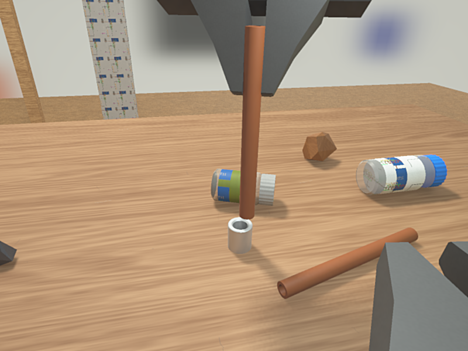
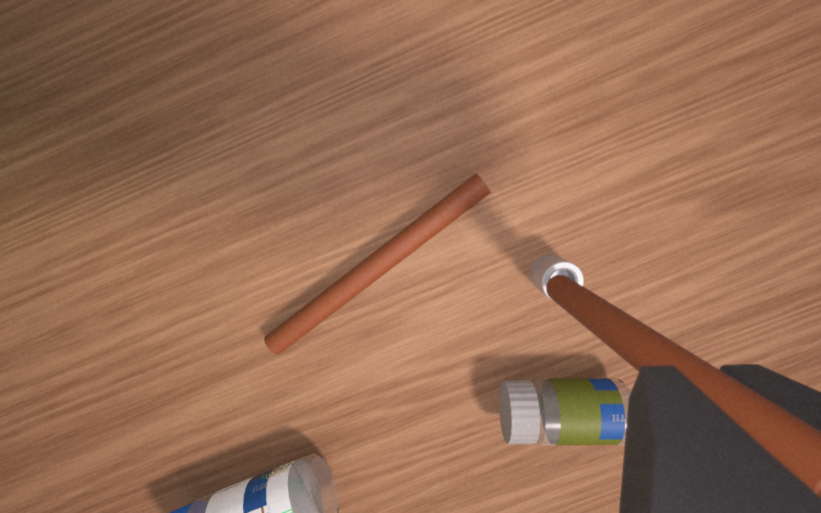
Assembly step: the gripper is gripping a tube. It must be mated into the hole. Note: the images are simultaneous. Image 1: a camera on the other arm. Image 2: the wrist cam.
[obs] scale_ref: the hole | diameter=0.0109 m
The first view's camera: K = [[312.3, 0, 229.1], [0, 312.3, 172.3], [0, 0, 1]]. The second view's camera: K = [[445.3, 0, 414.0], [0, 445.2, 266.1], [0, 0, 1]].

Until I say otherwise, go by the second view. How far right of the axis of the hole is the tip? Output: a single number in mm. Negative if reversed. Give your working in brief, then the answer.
Tip at (559,287), hole at (563,282)
Gap along the axis ≈ 8.1 mm
Pushed straight in, it lands at (552,283)
Its miss has a component of 10.3 px left
Scale that way ≈ 2.4 px/mm
Offset = 10.3 / 2.4 = 4.3 mm
Answer: -4.3
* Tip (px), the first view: (246,215)
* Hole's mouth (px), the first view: (240,224)
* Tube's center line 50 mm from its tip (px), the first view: (249,148)
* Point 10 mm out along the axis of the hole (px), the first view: (240,212)
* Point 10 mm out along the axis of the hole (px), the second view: (571,288)
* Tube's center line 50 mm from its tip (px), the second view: (617,329)
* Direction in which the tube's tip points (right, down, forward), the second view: [-0.01, -0.19, 0.98]
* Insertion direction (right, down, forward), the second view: [-0.01, -0.19, 0.98]
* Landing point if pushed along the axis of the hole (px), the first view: (246,224)
